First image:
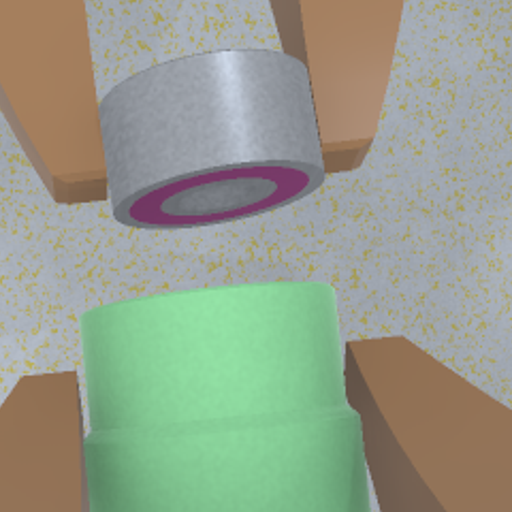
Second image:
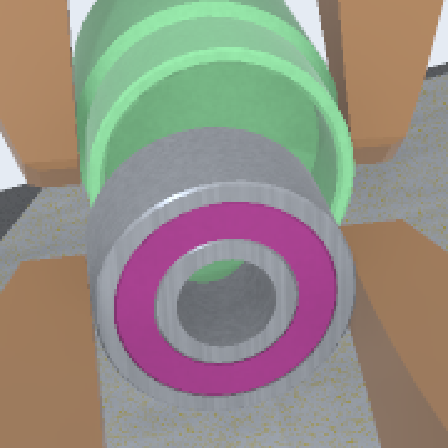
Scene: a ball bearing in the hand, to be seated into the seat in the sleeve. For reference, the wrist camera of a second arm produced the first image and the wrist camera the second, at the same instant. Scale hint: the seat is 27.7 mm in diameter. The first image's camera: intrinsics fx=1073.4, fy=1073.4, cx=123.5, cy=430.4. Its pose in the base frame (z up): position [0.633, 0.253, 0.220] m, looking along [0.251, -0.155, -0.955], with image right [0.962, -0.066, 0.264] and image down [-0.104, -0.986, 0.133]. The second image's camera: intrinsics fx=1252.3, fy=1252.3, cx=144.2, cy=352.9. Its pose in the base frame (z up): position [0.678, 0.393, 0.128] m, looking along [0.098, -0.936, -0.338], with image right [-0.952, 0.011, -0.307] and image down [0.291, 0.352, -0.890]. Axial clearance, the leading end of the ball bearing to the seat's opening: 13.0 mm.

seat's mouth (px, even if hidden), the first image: (205, 302)
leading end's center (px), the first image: (218, 197)
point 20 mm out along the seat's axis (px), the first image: (188, 140)
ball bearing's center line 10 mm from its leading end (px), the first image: (205, 120)
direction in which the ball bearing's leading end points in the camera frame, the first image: [0.16, 0.99, -0.07]
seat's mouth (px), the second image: (221, 181)
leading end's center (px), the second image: (206, 241)
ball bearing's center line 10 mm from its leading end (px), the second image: (221, 287)
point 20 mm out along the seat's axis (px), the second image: (243, 251)
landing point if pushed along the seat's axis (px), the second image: (195, 197)
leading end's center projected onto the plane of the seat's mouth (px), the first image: (229, 300)
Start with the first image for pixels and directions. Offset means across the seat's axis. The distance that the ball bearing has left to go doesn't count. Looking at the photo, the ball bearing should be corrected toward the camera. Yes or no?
Yes
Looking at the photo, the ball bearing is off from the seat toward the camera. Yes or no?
No
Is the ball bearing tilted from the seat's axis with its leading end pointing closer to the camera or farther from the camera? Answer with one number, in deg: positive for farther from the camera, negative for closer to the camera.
-4
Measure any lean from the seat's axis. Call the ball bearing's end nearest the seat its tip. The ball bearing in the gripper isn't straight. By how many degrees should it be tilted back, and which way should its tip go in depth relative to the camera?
4°, tip away from the camera
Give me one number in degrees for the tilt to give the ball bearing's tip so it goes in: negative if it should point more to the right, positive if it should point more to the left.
+3°
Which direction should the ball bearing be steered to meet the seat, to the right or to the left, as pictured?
It should be steered to the left.
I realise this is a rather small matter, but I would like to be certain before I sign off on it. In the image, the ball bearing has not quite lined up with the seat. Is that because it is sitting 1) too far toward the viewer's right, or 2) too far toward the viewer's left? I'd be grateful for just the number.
1
